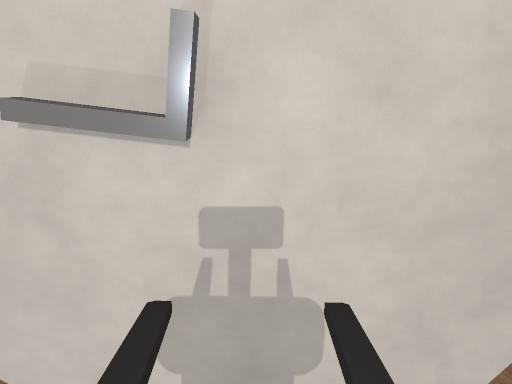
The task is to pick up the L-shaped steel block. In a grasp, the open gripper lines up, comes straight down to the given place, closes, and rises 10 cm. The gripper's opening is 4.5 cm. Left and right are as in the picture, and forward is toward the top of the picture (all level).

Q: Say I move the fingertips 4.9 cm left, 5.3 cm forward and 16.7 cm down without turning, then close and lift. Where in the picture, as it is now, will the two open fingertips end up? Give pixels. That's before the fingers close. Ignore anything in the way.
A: [148, 101] and [212, 102]

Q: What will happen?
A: It's held firmly, and lifts cleanly.

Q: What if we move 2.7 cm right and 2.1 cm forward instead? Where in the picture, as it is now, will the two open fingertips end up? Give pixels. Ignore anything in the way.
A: [265, 240] and [425, 242]

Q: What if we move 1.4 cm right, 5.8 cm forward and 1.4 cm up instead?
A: [204, 106] and [416, 110]
